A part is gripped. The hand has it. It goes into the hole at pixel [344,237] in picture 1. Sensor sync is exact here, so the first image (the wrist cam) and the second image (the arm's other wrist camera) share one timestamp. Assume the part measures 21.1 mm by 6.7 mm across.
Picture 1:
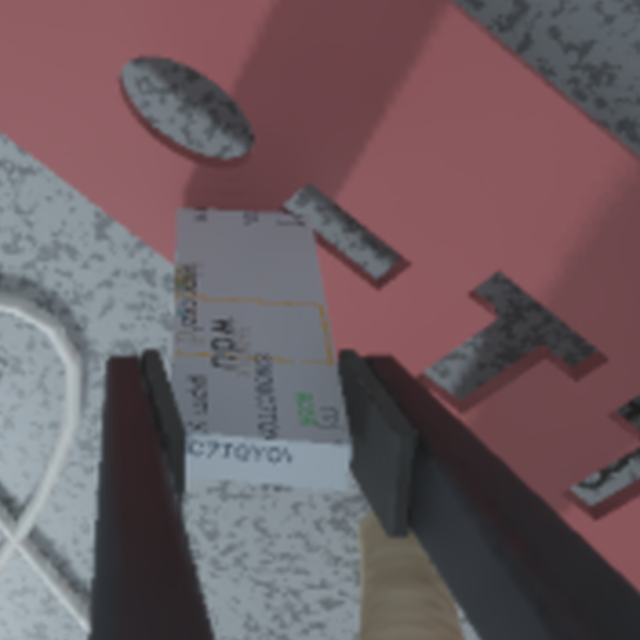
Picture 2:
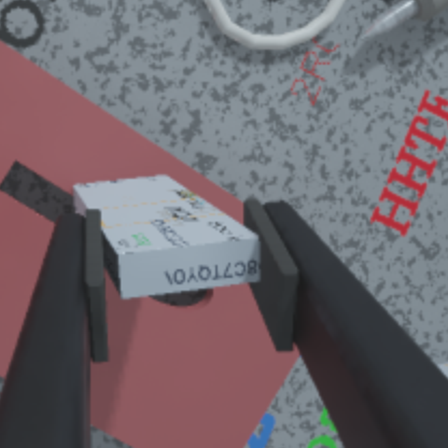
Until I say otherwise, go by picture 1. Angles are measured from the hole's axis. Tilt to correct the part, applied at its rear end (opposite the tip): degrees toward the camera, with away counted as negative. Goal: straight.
-3.8°

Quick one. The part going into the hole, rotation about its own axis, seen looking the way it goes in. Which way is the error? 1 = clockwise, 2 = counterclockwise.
2

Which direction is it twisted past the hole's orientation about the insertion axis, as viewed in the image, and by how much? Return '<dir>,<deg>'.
counterclockwise,38.2

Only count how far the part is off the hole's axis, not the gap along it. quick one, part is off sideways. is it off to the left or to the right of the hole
to the left

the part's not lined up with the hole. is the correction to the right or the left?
to the right

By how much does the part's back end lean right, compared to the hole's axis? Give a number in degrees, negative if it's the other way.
4.5

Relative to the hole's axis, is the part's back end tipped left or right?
Right
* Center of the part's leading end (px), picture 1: [241, 229]
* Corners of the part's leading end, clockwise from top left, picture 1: [177, 207], [309, 215], [306, 251], [175, 243]
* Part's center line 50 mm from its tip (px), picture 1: [255, 427]
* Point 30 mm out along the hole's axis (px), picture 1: [350, 357]
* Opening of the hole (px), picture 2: [48, 200]
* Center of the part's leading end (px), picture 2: [120, 194]
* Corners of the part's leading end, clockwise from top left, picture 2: [72, 185], [165, 175], [167, 204], [75, 214]
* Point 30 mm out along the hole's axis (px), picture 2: [72, 220]
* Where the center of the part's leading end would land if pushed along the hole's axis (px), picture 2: [119, 194]
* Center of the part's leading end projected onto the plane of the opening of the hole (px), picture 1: [242, 225]
